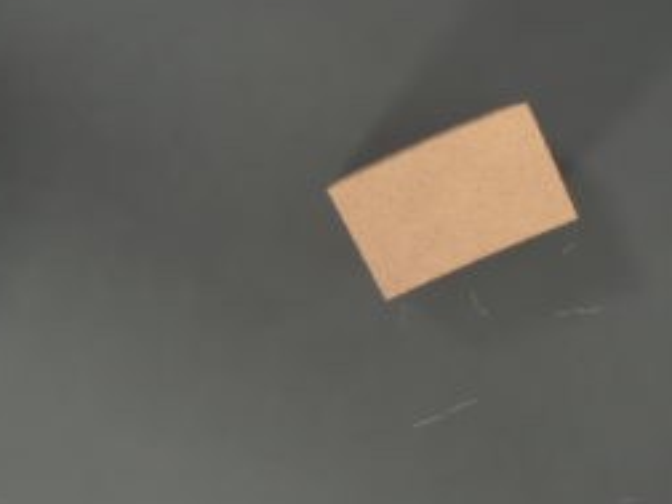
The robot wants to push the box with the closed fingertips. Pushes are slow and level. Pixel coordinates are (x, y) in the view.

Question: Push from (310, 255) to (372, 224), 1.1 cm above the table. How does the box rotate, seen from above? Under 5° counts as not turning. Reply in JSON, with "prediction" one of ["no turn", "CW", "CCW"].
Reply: {"prediction": "no turn"}
